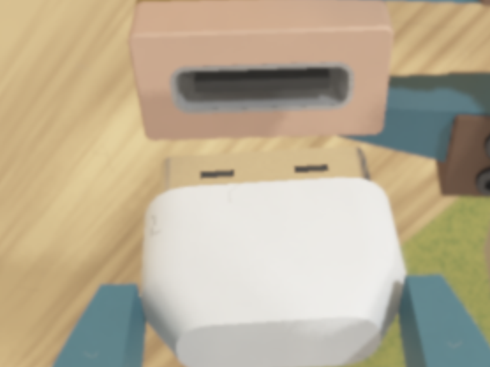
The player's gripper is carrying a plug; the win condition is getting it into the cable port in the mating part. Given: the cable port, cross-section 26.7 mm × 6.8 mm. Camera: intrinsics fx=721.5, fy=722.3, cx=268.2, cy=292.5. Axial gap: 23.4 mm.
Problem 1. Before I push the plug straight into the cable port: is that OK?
No. Tilt the plug's back end 3 degrees to the left, pivoting on its leading end. Move the plug 3.1 mm away from the viewer. Then push it straight in.
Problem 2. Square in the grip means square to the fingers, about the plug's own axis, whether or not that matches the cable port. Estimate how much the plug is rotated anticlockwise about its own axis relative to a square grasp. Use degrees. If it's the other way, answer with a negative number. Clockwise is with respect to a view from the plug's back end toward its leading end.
0
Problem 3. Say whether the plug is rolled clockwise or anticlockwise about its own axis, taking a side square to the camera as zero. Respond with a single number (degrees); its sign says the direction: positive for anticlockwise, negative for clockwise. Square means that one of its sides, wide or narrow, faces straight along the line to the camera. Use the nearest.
-2
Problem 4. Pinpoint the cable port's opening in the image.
(262, 88)
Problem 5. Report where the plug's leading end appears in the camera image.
(263, 169)
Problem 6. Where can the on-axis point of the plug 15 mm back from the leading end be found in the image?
(270, 254)
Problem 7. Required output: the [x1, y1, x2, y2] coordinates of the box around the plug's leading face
[161, 145, 363, 192]
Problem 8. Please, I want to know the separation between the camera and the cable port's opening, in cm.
11.6 cm
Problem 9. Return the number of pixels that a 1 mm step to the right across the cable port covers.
6.5
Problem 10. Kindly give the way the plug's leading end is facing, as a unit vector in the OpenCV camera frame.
[-0.06, -0.77, 0.64]
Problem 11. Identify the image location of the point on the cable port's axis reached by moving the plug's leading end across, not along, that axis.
(264, 187)
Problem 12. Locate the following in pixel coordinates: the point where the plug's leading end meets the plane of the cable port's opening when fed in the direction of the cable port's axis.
(260, 70)
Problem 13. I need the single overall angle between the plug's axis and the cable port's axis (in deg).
3
